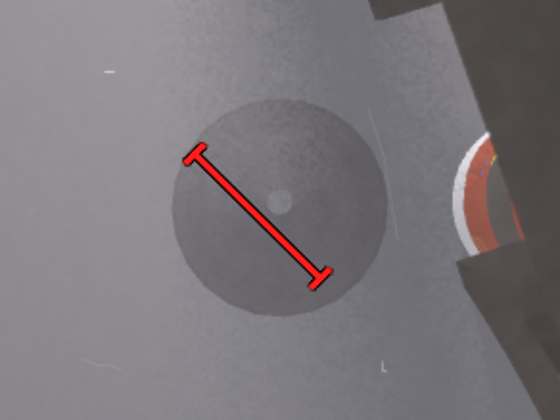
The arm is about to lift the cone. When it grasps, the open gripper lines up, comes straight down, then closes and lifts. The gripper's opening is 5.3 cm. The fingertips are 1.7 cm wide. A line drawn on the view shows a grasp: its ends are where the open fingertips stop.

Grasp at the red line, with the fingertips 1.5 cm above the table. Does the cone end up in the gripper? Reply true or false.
false
